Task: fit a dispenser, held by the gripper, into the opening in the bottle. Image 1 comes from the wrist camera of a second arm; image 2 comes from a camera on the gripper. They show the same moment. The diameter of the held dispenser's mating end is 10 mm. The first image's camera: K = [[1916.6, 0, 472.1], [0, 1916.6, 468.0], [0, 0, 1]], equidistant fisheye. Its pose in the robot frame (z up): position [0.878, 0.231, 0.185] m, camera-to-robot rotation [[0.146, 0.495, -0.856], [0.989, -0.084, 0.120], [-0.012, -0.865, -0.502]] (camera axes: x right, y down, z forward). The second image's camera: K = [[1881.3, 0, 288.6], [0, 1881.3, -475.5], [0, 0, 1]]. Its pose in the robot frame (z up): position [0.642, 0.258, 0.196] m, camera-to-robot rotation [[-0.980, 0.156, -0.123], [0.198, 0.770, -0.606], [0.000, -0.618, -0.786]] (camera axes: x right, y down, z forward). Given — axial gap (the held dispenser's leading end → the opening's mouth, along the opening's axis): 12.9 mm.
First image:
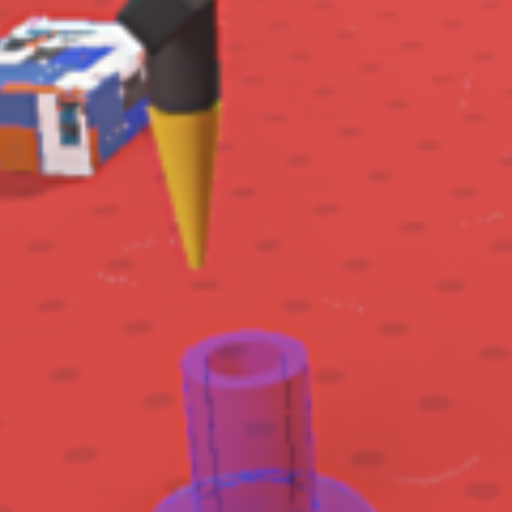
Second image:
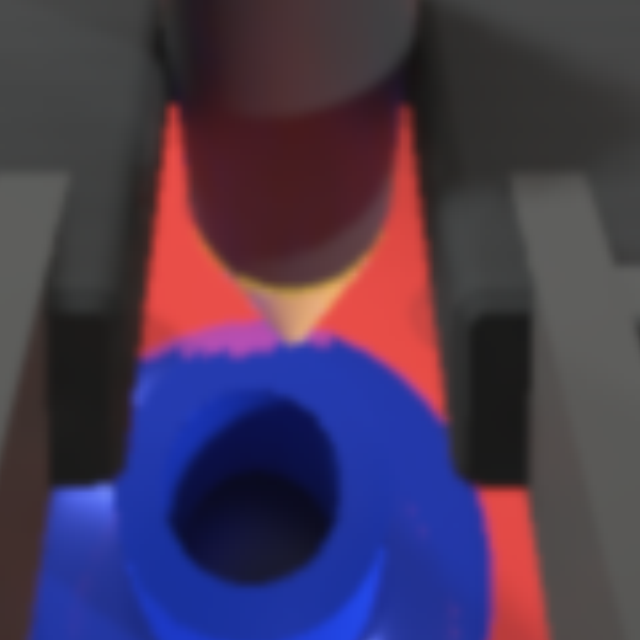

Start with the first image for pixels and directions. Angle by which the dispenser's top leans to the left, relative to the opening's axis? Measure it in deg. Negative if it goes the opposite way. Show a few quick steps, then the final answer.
Bottom at (197, 266)
30 mm back along its center line: (181, 58)
If it were straight, that would be at (181, 58)
The difference has a component of 0.1 px to the right
At about 7.63 px/mm, that's 0.1 / 7.63 = 0.0 mm
Its top leans asin(0.0 / 30) = 0° that way
Answer: 0

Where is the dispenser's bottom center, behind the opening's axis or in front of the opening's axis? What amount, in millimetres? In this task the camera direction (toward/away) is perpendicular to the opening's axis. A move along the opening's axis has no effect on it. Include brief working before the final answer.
Bottom at (197, 266), opening at (244, 358)
Gap along the axis ≈ 12.9 mm
Pushed straight in, it lands at (205, 350)
Its miss has a component of 11.4 px away from the viewer
Scale that way ≈ 3.19 px/mm
Offset = 11.4 / 3.19 = 3.6 mm
Answer: behind, 3.6 mm

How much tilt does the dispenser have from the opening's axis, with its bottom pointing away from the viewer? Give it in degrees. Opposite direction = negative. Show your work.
Bottom at (197, 266)
30 mm back along its center line: (181, 58)
If it were straight, that would be at (181, 58)
The difference has a component of 0.2 px toward the viewer
At about 2.28 px/mm, that's 0.2 / 2.28 = 0.1 mm
Its top leans asin(0.1 / 30) = 0° that way
Answer: 0

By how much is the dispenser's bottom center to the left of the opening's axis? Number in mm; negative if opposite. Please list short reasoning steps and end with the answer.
Bottom at (197, 266), opening at (244, 358)
Gap along the axis ≈ 12.9 mm
Pushed straight in, it lands at (205, 350)
Its miss has a component of 39.0 px to the left
Scale that way ≈ 7.16 px/mm
Offset = 39.0 / 7.16 = 5.4 mm
Answer: 5.4

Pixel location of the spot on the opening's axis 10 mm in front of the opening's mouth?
(239, 293)

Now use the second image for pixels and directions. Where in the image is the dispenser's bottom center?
(291, 325)

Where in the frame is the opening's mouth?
(252, 485)

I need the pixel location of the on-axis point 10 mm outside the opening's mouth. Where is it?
(249, 447)

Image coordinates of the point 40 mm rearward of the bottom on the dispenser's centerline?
(289, 58)

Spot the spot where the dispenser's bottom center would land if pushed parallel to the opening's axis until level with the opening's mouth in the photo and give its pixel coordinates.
(290, 381)

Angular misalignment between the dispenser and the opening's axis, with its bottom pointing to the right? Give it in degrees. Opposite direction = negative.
0
